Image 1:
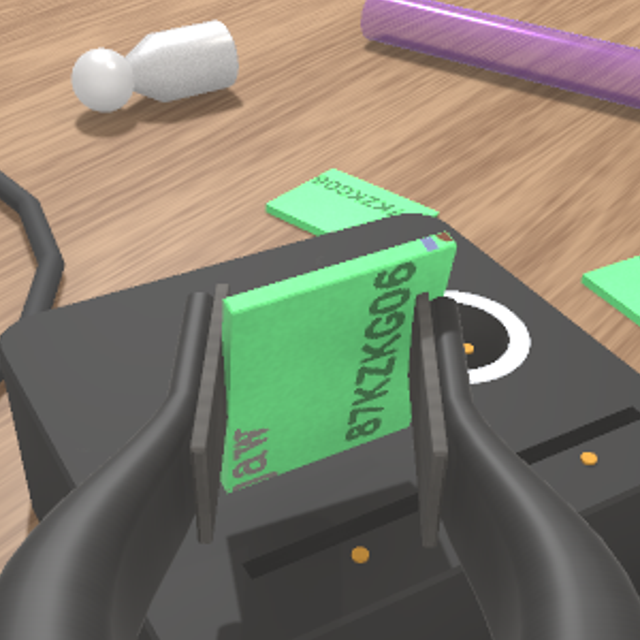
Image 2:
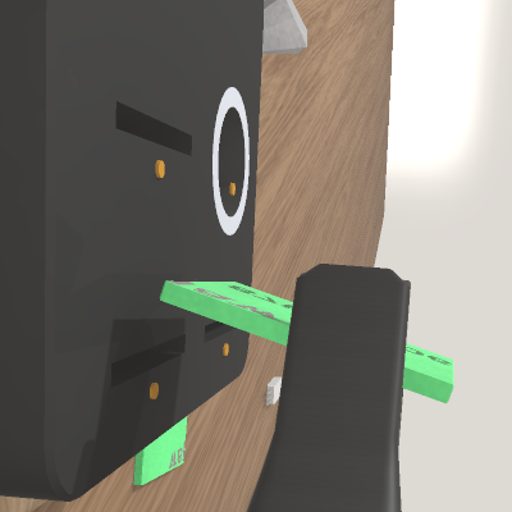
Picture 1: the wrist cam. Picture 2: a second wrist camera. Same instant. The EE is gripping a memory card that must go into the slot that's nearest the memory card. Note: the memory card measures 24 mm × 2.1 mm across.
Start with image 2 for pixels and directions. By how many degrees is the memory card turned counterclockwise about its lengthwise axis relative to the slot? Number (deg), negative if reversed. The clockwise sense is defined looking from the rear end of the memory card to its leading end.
-3
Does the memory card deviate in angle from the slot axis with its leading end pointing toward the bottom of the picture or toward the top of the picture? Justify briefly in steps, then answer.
Leading end at [200, 289]
30 mm back along its center line: [435, 373]
If it were straight, that would be at [449, 307]
The difference has a component of 66.4 px toward the bottom of the picture
At about 8.43 px/mm, that's 66.4 / 8.43 = 7.9 mm
Its rear end leans asin(7.9 / 30) = 15° that way, so its leading end points toward the top of the picture
So: Up
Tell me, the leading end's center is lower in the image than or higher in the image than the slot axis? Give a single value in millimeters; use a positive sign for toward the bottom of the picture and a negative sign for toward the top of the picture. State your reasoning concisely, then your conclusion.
Leading end at [200, 289], slot at [153, 357]
Gap along the axis ≈ 5.0 mm
Pushed straight in, it lands at [159, 285]
Its miss has a component of 71.7 px toward the top of the picture
Scale that way ≈ 8.28 px/mm
Offset = 71.7 / 8.28 = 8.7 mm
So: -8.7
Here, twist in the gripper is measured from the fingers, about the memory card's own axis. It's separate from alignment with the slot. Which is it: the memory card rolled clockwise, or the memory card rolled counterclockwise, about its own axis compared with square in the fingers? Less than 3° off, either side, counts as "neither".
Counterclockwise
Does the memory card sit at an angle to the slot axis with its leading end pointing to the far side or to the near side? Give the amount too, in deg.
2° to the far side
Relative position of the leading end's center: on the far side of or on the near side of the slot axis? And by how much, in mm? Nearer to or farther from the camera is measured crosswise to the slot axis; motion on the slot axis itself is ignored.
0.2 mm to the far side
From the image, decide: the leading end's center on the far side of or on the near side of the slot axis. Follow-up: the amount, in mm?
0.2 mm to the far side
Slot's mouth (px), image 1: [341, 532]
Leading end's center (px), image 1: [316, 453]
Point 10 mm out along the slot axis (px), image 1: [344, 469]
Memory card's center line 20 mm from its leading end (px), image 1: [332, 348]
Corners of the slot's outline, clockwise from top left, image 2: [111, 363], [185, 333], [184, 352], [111, 388]
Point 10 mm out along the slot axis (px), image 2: [235, 363]
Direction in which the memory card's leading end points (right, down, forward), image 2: [-0.94, -0.34, 0.06]
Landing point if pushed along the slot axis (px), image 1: [316, 483]
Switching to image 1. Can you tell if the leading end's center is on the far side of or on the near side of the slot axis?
Far side
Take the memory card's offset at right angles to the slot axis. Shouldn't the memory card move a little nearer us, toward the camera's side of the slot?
Yes
